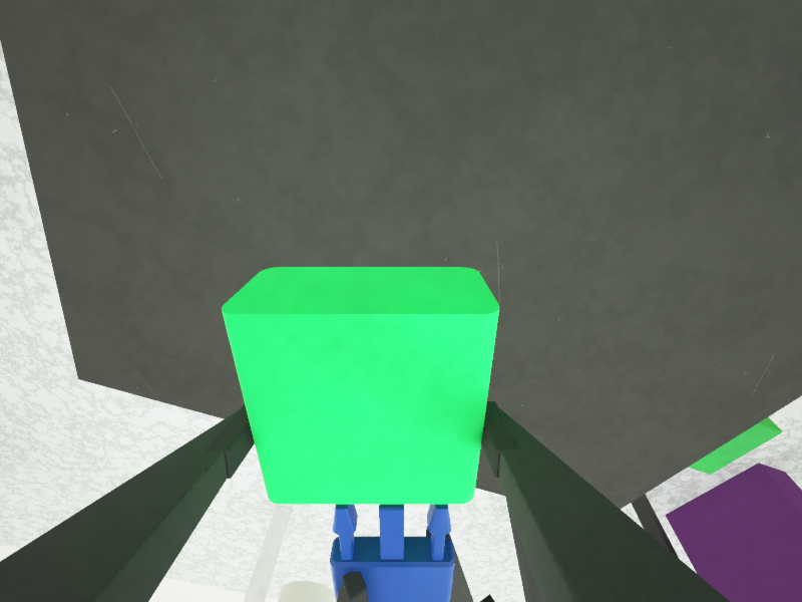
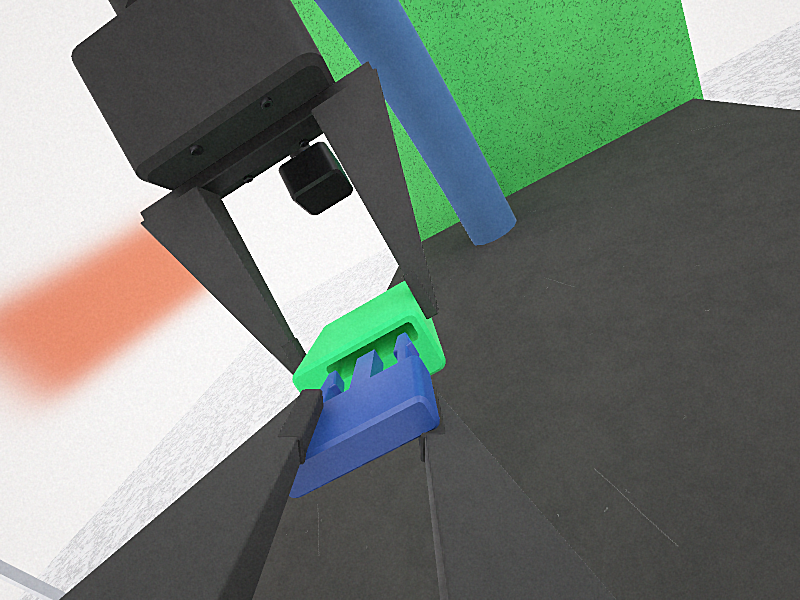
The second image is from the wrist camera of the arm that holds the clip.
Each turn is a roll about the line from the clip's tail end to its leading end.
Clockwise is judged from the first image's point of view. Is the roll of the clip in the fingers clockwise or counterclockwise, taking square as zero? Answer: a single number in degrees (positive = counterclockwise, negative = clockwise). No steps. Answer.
-29
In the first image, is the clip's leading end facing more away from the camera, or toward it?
toward
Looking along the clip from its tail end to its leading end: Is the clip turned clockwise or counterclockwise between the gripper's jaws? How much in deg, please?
29 degrees counterclockwise
